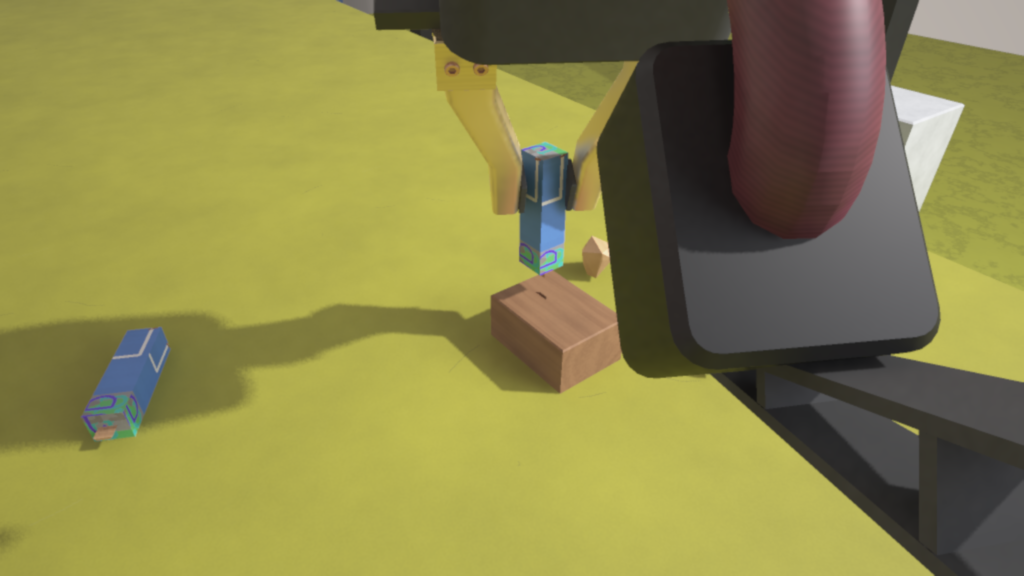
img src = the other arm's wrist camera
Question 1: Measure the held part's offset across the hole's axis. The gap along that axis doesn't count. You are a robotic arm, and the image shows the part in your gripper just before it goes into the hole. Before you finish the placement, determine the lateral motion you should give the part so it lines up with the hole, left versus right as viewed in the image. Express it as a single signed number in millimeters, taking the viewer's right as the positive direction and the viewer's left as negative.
+0.8 mm
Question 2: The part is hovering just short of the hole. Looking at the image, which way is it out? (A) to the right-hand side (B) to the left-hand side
B
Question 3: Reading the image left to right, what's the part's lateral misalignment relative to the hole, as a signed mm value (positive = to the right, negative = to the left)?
-0.8 mm
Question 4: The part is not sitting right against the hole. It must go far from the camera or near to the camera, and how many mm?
Near to the camera, by 4.2 mm.
